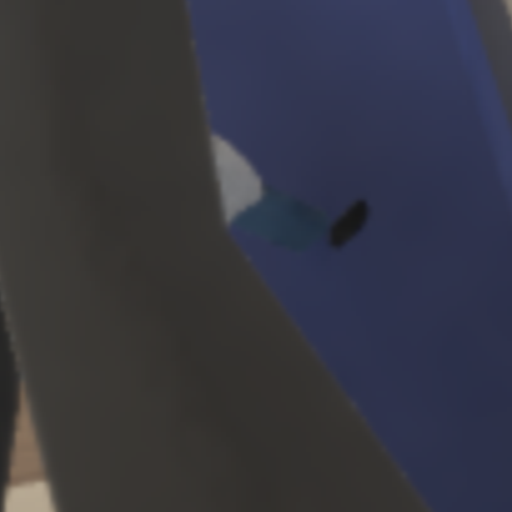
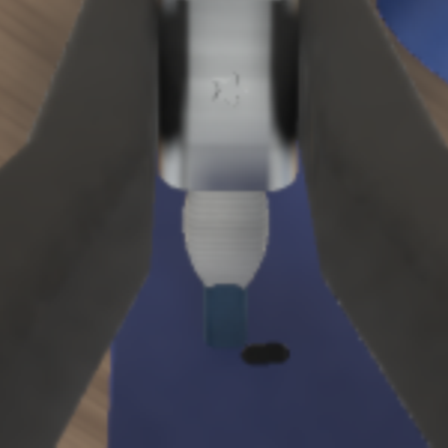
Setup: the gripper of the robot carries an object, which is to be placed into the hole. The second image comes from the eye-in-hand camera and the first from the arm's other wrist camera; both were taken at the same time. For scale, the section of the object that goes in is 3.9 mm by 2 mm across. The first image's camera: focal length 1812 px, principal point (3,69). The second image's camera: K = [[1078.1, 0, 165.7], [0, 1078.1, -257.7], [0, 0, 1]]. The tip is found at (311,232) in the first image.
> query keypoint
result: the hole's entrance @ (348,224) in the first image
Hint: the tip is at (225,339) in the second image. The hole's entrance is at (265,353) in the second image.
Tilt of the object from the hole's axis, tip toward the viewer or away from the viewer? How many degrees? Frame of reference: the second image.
2° toward

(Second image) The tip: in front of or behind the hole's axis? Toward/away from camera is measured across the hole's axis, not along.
behind

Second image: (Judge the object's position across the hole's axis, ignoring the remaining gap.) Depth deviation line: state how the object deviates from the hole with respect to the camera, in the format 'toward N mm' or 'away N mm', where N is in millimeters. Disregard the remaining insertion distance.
away 1.5 mm

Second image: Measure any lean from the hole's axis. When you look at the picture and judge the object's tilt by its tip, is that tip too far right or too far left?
The tip is too far left.

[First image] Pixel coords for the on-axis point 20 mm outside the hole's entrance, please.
(95,135)

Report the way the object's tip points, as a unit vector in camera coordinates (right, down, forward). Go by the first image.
[0.83, 0.38, 0.40]

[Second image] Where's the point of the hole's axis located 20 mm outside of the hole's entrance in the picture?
(253,152)

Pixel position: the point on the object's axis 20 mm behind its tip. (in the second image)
(226,134)

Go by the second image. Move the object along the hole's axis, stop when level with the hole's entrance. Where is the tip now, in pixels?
(225,342)

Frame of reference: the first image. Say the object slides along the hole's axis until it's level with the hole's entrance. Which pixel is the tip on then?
(314,233)
